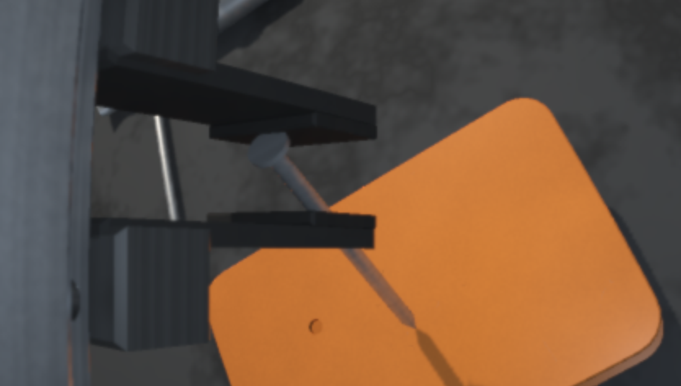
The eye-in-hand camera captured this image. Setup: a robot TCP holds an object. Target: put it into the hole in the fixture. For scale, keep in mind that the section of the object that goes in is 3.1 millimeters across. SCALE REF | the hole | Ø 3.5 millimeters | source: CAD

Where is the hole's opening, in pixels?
(315, 326)
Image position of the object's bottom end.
(415, 328)
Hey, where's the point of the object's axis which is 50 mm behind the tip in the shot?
(302, 189)
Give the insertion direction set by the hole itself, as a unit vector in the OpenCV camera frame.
[0.42, 0.23, 0.88]
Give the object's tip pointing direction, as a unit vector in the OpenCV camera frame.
[0.42, 0.54, 0.73]
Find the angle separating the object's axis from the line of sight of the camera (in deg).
35°
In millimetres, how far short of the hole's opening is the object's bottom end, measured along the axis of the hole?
0.2 mm
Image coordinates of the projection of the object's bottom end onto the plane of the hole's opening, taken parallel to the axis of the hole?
(415, 328)
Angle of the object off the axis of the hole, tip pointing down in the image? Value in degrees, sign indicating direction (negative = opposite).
+19
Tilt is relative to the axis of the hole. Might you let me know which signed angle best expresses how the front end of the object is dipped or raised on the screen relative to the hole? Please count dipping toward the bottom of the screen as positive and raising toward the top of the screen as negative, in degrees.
+19°
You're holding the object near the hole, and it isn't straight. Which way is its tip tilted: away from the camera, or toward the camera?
toward
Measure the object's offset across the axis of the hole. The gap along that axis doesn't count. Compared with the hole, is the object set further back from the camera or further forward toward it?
Further forward
